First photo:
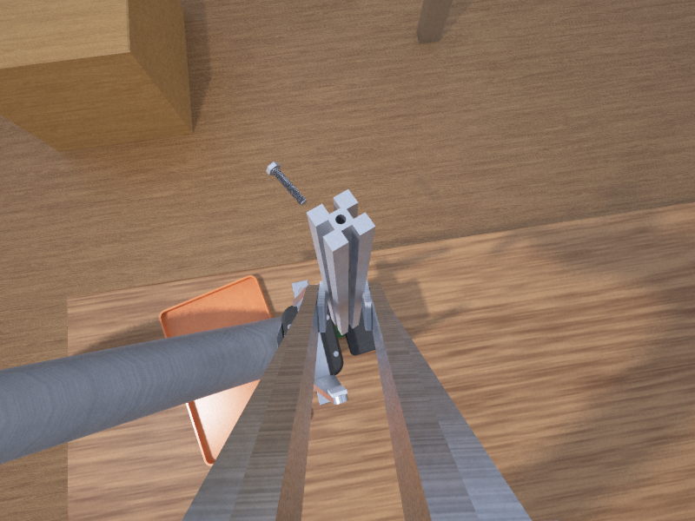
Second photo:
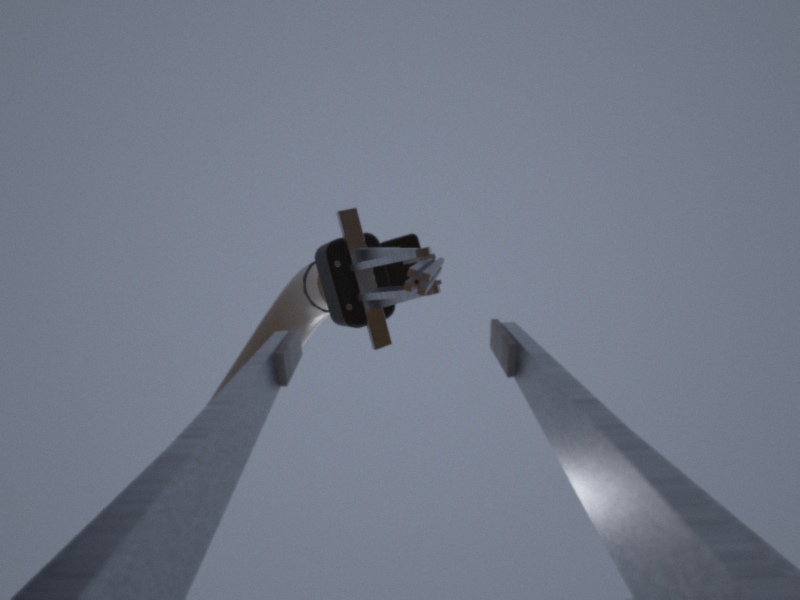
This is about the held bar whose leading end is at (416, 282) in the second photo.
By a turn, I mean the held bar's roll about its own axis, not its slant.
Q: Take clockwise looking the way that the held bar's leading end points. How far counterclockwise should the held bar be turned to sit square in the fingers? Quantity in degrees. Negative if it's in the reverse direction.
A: -30

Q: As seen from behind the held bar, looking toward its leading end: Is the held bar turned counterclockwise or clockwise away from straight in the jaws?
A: Counterclockwise

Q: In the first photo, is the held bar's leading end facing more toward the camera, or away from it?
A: Away
